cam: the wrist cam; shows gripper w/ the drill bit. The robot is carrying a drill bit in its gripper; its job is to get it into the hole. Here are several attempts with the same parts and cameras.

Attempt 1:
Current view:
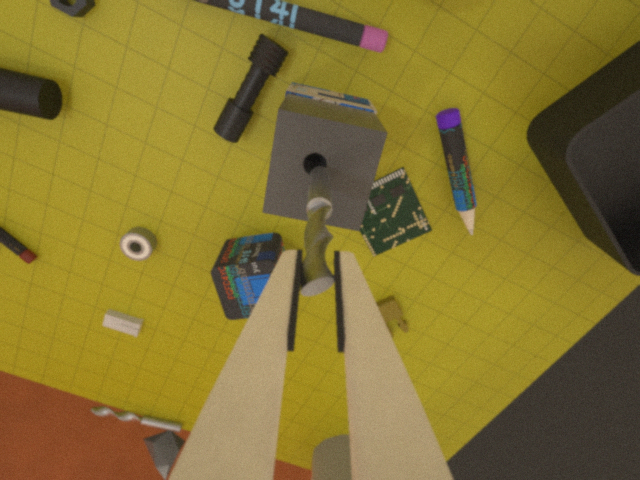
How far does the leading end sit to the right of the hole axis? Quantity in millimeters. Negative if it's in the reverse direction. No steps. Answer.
+2.5
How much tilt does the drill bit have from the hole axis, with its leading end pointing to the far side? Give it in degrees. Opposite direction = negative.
0
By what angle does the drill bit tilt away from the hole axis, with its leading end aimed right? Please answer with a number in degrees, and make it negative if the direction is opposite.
0
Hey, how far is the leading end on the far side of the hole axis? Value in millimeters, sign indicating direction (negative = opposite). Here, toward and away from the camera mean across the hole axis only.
+3.6
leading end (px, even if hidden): (320, 175)
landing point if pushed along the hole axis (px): (320, 173)

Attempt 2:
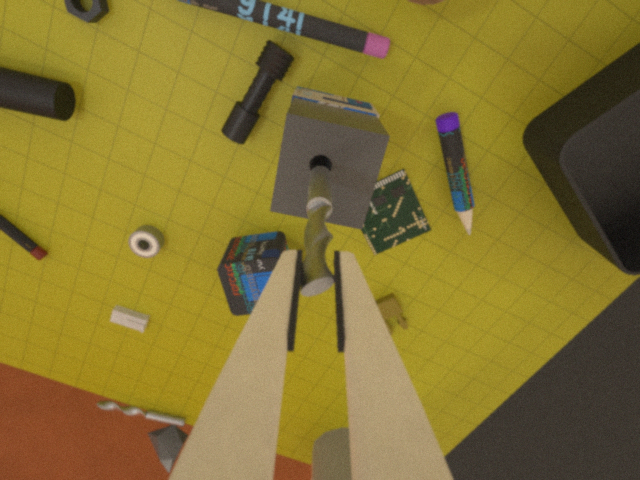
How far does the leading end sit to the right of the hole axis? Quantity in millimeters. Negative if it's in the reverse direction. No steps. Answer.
-0.1
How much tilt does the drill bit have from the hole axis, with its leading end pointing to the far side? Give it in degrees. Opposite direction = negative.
0
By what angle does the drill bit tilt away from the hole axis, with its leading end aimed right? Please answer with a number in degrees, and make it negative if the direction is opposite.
0
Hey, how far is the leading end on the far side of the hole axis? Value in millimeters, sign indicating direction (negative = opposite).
+0.3
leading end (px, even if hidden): (320, 175)
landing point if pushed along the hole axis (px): (320, 166)

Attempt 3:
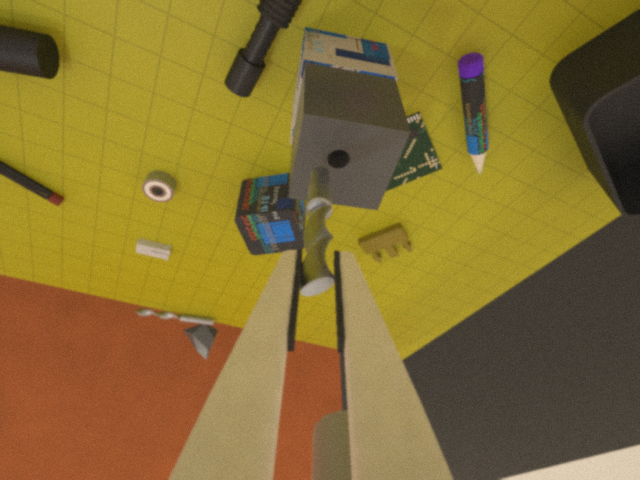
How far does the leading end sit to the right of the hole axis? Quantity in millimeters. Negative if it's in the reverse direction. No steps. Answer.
-8.4
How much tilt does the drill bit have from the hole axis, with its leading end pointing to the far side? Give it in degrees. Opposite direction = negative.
+21
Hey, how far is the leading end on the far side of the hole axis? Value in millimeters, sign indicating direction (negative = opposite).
-1.1
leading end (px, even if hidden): (320, 175)
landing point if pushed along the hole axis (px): (319, 159)

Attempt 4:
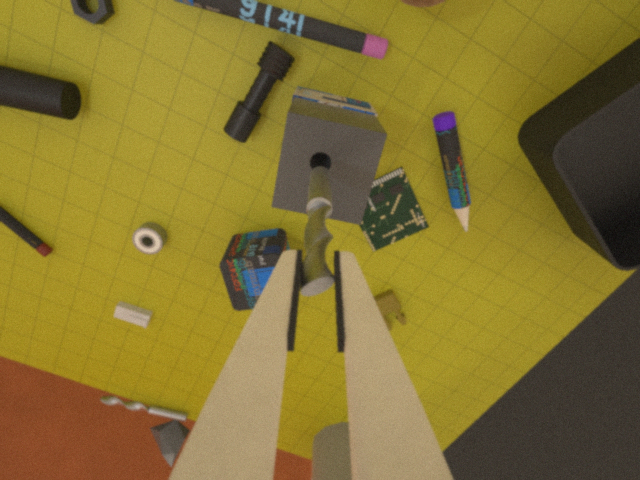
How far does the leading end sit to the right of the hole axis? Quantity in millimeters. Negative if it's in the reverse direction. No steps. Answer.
0.0
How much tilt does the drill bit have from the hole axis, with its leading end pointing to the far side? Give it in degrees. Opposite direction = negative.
0
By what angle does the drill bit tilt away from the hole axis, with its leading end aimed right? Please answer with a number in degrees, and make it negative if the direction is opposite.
0
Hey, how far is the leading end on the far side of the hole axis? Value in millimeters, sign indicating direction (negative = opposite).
0.0
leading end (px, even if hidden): (320, 175)
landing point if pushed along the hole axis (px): (320, 163)

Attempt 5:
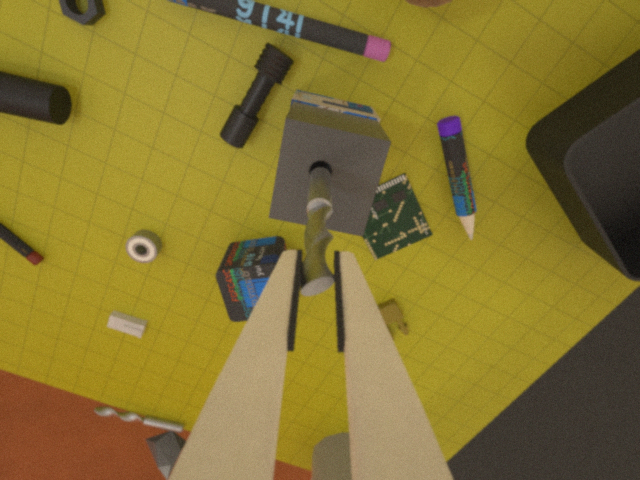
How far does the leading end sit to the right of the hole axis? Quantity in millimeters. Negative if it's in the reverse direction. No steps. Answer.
0.0
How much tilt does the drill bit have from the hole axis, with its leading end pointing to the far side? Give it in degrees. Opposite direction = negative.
0
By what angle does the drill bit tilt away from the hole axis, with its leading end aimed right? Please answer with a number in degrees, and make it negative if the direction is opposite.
0
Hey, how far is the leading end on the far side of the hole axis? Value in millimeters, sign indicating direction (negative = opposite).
-0.2
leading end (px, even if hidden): (320, 176)
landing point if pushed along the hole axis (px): (320, 171)

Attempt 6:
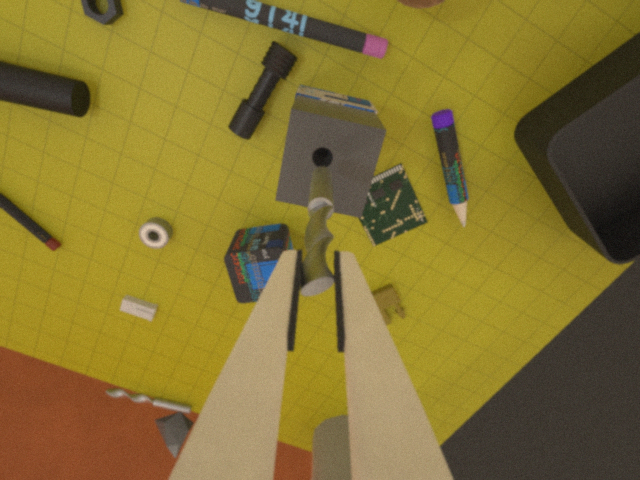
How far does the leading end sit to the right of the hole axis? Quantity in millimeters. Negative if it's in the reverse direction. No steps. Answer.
0.0
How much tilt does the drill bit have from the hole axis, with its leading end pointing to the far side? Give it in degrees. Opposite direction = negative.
0
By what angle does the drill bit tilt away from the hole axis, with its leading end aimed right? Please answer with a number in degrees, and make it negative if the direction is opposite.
0
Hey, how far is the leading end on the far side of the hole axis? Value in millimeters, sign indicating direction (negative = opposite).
0.0
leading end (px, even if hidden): (322, 175)
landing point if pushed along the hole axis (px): (322, 158)

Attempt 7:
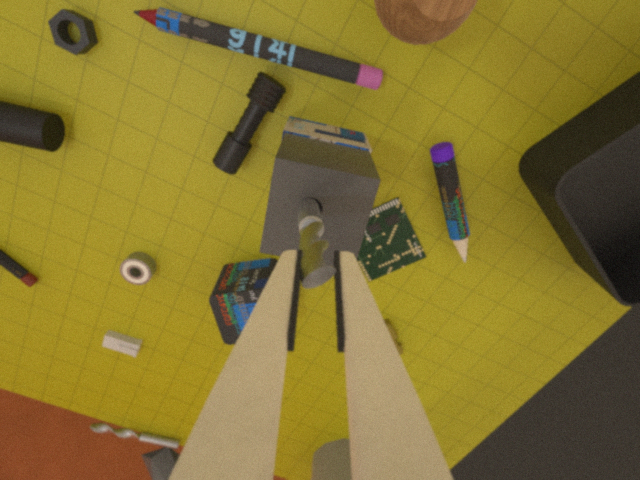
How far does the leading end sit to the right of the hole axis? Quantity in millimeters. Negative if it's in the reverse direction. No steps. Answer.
-1.0
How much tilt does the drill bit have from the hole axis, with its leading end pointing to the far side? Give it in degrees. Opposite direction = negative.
+12
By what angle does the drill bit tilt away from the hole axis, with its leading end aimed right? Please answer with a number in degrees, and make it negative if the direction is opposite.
-3
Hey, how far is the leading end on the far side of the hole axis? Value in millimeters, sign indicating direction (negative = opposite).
-1.2
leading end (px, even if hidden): (308, 207)
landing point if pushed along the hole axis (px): (308, 206)

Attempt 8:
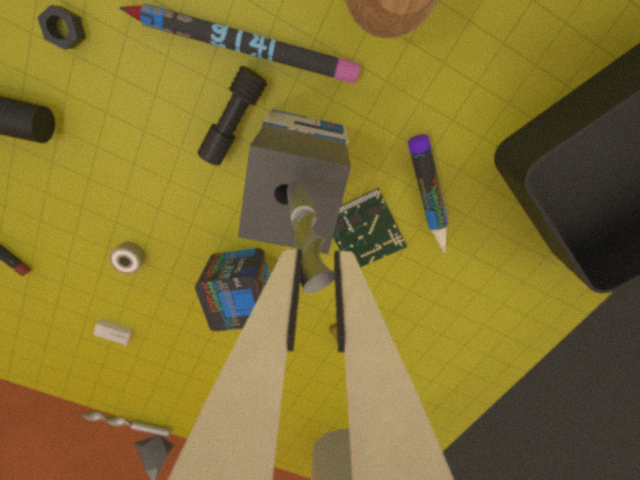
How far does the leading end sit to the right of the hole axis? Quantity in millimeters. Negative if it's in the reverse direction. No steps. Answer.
+4.9
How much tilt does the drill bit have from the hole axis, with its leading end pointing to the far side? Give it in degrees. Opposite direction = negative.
+7
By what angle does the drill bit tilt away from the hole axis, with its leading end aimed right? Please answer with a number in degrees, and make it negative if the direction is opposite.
-6
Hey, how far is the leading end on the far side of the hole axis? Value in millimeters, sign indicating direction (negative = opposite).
-7.9
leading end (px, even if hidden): (297, 190)
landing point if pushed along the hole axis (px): (298, 181)
